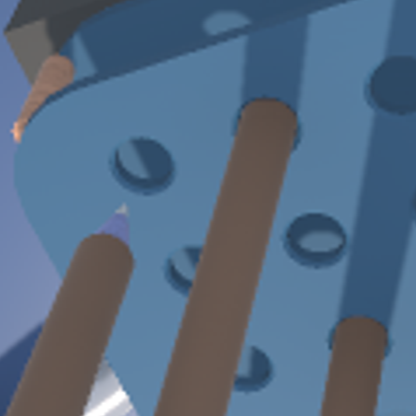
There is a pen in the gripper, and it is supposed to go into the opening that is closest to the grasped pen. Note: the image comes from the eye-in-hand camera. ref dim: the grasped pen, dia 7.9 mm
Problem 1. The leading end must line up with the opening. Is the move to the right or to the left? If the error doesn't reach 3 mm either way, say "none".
none
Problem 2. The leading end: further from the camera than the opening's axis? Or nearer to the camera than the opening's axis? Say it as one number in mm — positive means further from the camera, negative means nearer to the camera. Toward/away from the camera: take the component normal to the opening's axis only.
-1
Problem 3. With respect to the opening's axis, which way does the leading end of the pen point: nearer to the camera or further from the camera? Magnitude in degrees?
further, 12°
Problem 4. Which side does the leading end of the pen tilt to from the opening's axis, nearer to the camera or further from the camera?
further
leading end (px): (124, 207)
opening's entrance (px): (142, 165)
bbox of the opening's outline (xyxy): [113, 139, 171, 190]
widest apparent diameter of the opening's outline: 59 px
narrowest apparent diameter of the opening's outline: 49 px
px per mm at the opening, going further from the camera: 5.9
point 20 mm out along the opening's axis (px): (113, 247)
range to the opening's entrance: 23.8 cm
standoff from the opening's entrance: 12 mm
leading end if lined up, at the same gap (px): (125, 213)
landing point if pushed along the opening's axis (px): (141, 160)
